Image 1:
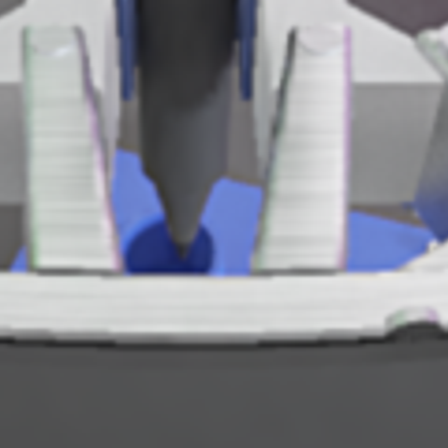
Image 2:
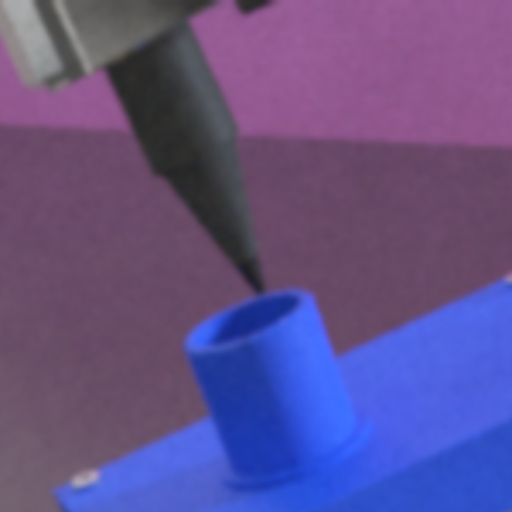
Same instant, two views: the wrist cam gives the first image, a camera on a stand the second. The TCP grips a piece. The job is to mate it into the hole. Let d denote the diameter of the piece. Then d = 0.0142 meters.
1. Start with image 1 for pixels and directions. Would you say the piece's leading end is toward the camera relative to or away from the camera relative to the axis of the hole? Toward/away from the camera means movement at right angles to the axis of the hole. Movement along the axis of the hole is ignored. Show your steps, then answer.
Image 1: leading end at (182, 256), hole at (168, 251)
Image 2: leading end at (262, 294), hole at (246, 319)
Let g be the gap along the axis, d the offset away from image 1's camera, and s the offset to the right in image 1
s ≈ 2.5 mm
In image 1 it looks -0.9 mm out along the axis: 0.5 g + 0.87 d - 0.01 s = -0.9
In image 2 it looks 2.6 mm out along the axis: 0.96 g + 0.24 d + 0.15 s = 2.6
Solving: g = 3.0 mm, d = -2.7 mm
So: toward

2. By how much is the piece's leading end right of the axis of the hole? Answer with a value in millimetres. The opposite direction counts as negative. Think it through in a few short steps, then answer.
Leading end at (182, 256), hole at (168, 251)
Gap along the axis ≈ 3.1 mm
Pushed straight in, it lands at (182, 264)
Its miss has a component of 13.7 px right
Scale that way ≈ 5.54 px/mm
Offset = 13.7 / 5.54 = 2.5 mm
So: 2.5

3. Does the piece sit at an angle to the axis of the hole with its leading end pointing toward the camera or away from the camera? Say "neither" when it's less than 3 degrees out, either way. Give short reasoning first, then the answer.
If it were straight, the piece would be seen about 29° from end-on
It's seen about 40° from end-on
Its tail end leans 40 - 29 = 11° away from the camera, so its leading end points toward the camera
So: toward

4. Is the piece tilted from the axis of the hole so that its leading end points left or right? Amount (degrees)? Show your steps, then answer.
Leading end at (182, 256)
50 mm back along its center line: (186, 22)
If it were straight, that would be at (180, 68)
The difference has a component of 7.0 px right
At about 7.38 px/mm, that's 7.0 / 7.38 = 0.9 mm
Its tail end leans asin(0.9 / 50) = 1° that way, so its leading end points left
So: 1 degree left
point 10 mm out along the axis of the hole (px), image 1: (167, 222)
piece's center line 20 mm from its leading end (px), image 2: (206, 174)
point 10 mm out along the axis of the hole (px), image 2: (224, 260)
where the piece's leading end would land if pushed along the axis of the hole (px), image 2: (269, 312)

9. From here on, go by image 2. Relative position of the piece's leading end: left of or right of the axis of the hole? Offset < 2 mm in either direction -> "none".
right

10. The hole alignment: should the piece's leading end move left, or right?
left
